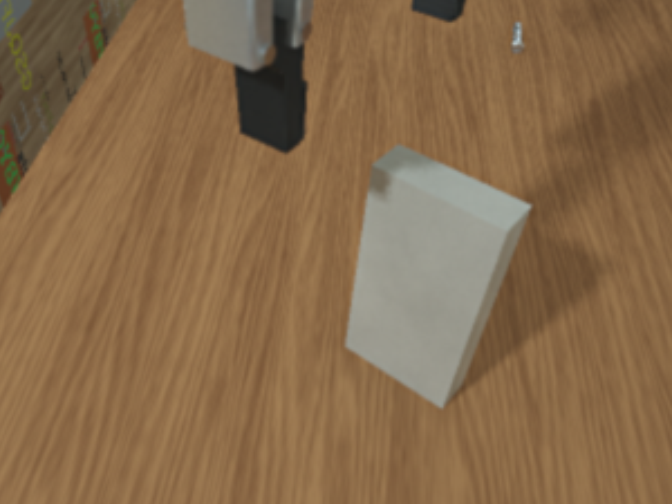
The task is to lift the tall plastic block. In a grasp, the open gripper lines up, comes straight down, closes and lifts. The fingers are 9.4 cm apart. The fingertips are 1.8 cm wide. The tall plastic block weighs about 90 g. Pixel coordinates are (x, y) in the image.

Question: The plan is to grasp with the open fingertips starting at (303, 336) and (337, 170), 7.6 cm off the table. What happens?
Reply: The fingers miss it, and close on air.
